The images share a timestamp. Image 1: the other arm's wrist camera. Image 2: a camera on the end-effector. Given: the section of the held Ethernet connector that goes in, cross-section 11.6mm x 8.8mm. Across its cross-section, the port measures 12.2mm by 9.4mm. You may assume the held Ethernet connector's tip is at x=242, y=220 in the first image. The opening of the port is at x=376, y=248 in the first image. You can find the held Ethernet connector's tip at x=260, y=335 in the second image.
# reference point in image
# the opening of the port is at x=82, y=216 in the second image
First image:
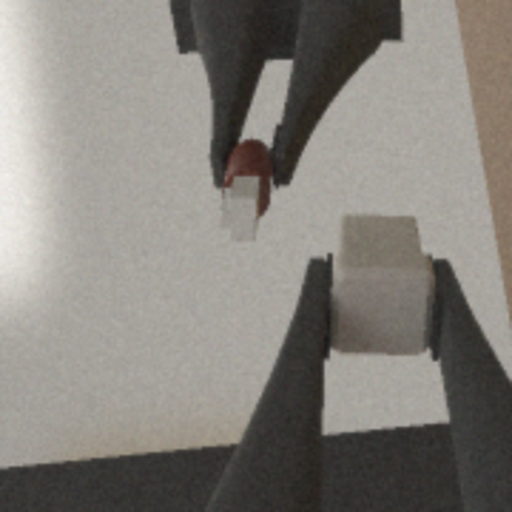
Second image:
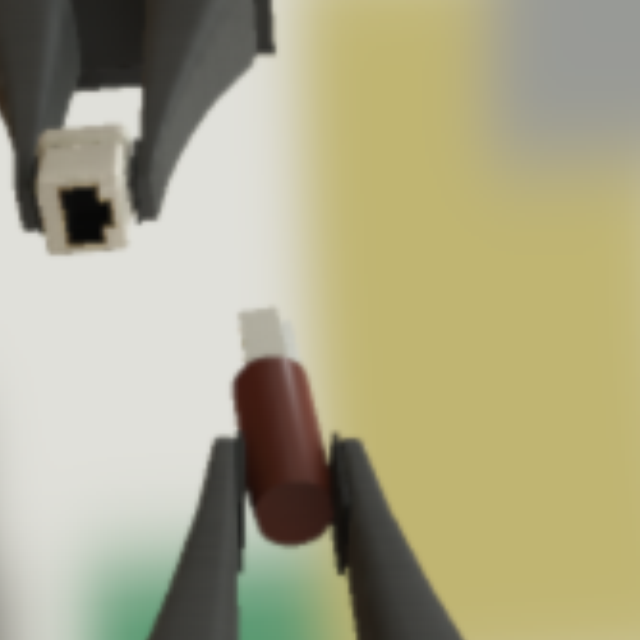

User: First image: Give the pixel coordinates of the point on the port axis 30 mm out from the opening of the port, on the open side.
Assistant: x=371, y=184

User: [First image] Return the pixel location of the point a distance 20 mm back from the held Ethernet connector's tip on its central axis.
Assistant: x=247, y=189

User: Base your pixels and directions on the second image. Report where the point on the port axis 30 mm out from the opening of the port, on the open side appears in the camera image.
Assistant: x=70, y=291

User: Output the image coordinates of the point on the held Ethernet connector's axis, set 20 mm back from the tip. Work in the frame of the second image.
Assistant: x=274, y=409

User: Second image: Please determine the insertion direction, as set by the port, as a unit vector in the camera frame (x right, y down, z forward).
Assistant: [-0.06, -0.48, 0.87]

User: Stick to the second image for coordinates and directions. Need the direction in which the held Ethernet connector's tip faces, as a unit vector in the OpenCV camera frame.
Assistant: [-0.10, -0.55, 0.83]

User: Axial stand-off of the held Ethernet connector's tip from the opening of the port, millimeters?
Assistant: 31.2 mm

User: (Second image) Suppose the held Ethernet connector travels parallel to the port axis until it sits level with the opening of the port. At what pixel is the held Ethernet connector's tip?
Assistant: x=249, y=253

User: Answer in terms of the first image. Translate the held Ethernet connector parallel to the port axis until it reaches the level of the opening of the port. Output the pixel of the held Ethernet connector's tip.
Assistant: x=228, y=292

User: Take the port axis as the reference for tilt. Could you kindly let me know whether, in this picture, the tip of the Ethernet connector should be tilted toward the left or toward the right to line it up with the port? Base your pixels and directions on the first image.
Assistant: The tip should be tilted toward the left.

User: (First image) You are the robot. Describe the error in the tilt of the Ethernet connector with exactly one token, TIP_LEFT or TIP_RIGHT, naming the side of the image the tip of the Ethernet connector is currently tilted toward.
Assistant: TIP_RIGHT

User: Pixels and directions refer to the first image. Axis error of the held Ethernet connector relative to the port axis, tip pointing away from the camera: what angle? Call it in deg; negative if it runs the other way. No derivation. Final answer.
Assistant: -5

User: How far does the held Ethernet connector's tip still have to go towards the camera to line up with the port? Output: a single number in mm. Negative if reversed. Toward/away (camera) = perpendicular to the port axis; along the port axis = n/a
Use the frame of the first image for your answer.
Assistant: 12.8

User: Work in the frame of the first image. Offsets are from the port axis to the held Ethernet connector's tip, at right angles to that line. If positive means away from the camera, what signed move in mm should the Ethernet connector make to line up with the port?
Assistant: -12.8 mm

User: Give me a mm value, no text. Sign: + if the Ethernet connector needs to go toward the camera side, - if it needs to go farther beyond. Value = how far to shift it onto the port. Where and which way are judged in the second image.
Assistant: 7.8

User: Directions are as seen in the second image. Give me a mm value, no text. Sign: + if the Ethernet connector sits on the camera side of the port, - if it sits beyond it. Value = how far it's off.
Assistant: -7.8
